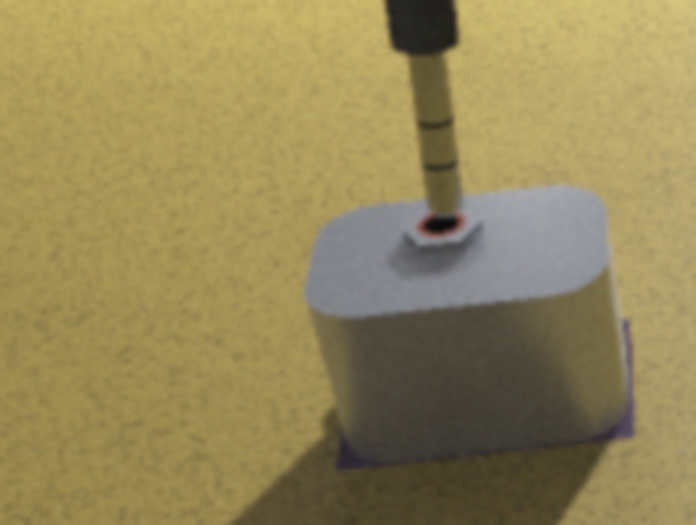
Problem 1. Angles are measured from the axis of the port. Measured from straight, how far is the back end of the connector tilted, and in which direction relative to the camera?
4.9°, away from the camera
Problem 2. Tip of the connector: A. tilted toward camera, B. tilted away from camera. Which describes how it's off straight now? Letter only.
A
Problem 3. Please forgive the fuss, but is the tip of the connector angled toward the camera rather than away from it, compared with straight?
Yes
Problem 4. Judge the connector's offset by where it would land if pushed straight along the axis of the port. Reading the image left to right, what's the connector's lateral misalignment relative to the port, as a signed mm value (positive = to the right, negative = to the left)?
+1 mm
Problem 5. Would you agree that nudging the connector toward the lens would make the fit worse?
Yes
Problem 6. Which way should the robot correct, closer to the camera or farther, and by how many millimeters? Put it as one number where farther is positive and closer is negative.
+12 mm
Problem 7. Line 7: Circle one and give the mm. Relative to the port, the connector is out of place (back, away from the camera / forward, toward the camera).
Forward, toward the camera, 12 mm
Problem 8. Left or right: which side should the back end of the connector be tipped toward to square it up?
Left
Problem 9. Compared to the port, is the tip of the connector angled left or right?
Left.
